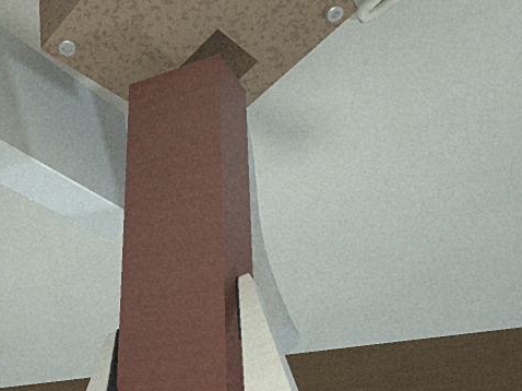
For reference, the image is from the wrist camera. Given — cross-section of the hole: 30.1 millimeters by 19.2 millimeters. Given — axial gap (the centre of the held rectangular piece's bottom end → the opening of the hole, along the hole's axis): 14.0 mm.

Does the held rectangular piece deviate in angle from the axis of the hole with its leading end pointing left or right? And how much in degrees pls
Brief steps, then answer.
Leading end at (188, 87)
50 mm back along its center line: (187, 241)
If it were straight, that would be at (219, 213)
The difference has a component of 39.0 px left
At about 3.81 px/mm, that's 39.0 / 3.81 = 10.2 mm
Its back end leans asin(10.2 / 50) = 12° that way, so its leading end points right
Final answer: 12 deg right
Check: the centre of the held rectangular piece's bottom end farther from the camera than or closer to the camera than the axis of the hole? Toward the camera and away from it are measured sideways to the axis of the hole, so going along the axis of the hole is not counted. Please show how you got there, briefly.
Leading end at (188, 87), hole at (205, 77)
Gap along the axis ≈ 14.0 mm
Pushed straight in, it lands at (181, 59)
Its miss has a component of 24.4 px closer to the camera
Scale that way ≈ 2.59 px/mm
Offset = 24.4 / 2.59 = 9.4 mm
Final answer: closer
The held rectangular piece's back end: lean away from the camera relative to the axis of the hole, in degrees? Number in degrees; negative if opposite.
13
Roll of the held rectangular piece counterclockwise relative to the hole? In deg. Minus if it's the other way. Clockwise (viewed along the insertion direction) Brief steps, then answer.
Across its leading end, its midline runs from (145, 101) to (233, 73)
Matched to the hole, that would run from (155, 108) to (224, 64)
So it's rolled about 18° clockwise
Final answer: -18
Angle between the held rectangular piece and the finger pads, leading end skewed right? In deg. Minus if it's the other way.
15
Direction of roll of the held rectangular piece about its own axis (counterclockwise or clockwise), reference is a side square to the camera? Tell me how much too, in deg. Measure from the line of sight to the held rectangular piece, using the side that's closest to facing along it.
28 deg counterclockwise
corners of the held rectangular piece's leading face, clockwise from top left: (129, 84), (219, 53), (245, 90), (161, 116)
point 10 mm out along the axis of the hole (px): (211, 97)
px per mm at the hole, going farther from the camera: 2.5
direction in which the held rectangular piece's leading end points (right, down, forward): [-0.01, -0.93, 0.36]
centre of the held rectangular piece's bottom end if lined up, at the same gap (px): (213, 105)
